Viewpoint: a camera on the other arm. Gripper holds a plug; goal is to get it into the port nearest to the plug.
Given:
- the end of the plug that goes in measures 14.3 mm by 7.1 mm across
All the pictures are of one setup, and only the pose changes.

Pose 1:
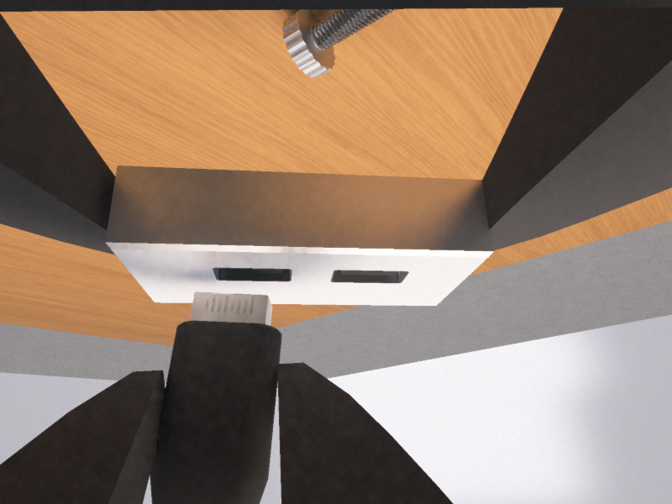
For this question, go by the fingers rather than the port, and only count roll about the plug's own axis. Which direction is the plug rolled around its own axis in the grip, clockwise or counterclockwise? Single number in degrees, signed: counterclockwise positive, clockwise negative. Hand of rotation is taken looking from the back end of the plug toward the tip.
6.3
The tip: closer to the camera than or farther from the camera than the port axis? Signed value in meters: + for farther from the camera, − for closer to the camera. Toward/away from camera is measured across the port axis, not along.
0.0012
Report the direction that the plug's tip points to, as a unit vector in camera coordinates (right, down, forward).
[0.05, -0.90, 0.42]

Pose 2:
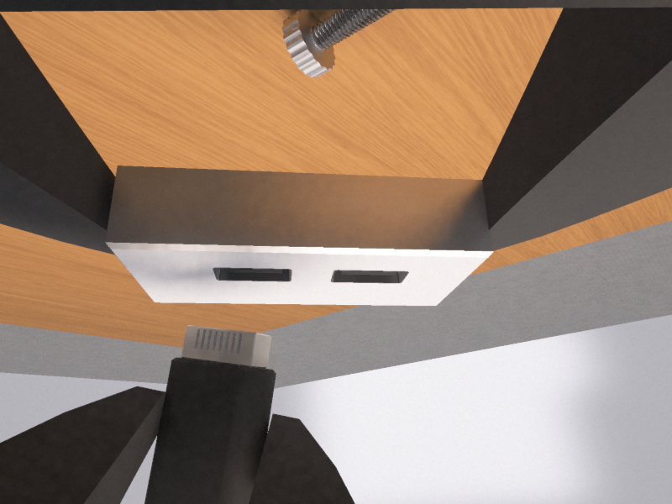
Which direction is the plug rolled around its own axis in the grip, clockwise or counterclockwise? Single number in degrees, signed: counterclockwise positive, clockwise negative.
21.4
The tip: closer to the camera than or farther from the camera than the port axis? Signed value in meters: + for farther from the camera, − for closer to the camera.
-0.0022
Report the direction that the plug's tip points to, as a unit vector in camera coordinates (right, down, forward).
[0.12, -0.97, 0.21]

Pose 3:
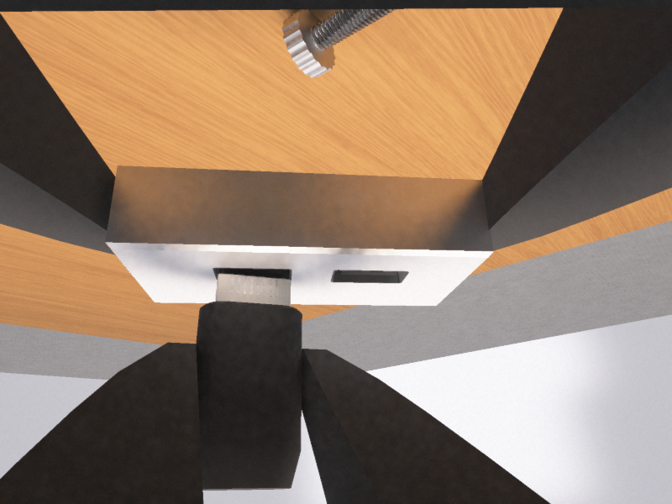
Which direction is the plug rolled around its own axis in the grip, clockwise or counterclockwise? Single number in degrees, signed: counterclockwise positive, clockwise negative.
3.9
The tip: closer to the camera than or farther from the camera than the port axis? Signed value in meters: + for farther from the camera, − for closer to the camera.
0.0019
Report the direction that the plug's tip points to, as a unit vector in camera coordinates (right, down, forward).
[-0.02, -0.90, 0.44]
